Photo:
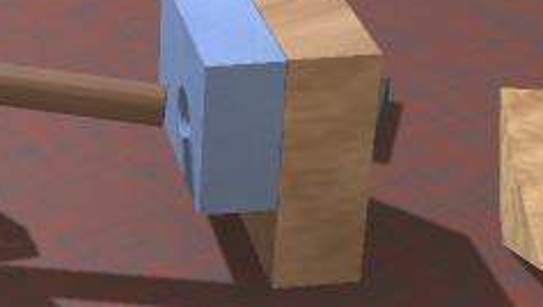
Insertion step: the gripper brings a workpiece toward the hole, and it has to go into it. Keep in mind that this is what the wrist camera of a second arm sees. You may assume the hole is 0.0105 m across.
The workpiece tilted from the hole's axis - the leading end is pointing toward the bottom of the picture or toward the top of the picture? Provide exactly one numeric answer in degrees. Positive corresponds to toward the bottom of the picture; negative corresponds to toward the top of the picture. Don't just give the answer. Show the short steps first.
Leading end at x=165, y=106
30 mm back along its center line: x=16, y=86
If it were straight, that would be at x=14, y=116
The difference has a component of 30.5 px toward the top of the picture
At about 5.06 px/mm, that's 30.5 / 5.06 = 6.0 mm
Its back end leans asin(6.0 / 30) = 12° that way, so its leading end points toward the bottom of the picture
Answer: +12
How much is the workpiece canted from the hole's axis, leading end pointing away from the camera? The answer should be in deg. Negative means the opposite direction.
-13
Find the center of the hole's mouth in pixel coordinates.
x=183, y=114
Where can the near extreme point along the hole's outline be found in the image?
x=188, y=113
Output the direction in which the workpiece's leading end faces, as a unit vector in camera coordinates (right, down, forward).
[0.99, 0.12, -0.12]
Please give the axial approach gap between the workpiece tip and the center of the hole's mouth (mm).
3.7 mm
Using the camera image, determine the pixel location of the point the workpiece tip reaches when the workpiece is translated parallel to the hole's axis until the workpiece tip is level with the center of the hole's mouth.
x=183, y=104
